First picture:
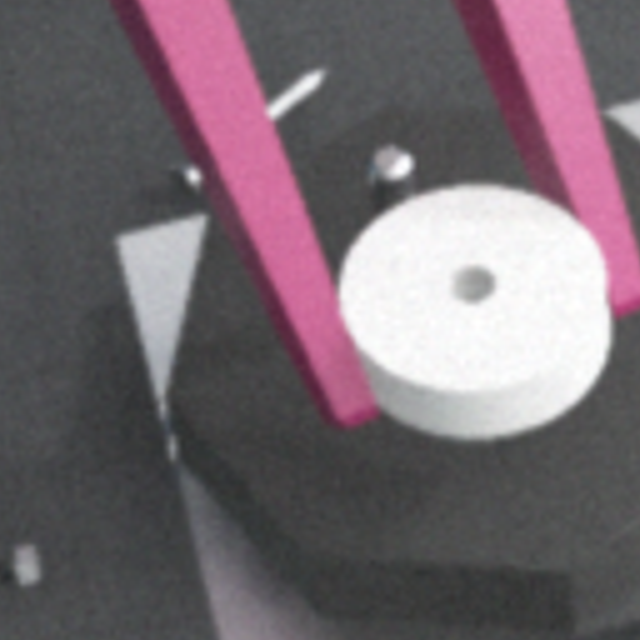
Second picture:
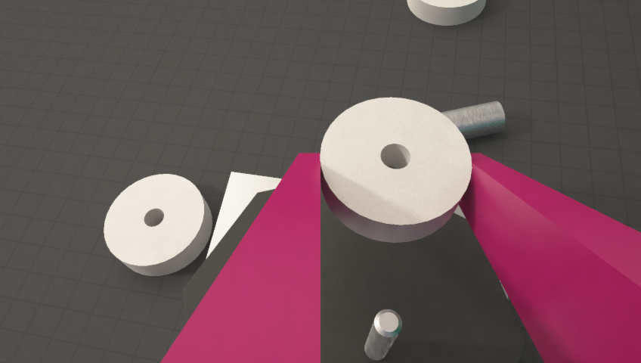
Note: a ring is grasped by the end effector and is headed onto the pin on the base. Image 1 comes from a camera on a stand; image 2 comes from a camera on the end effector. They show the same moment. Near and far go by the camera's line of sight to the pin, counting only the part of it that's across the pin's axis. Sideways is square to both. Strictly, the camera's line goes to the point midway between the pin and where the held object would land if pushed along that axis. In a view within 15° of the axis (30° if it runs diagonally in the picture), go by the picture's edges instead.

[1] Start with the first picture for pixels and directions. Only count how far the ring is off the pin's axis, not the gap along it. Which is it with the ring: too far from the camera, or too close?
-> Too close to the camera, 42.4 mm.
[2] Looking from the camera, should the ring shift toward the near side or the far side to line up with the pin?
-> Far side
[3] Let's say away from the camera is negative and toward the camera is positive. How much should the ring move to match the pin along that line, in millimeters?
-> -42.4 mm
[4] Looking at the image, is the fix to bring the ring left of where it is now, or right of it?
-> The fix is to bring it left.
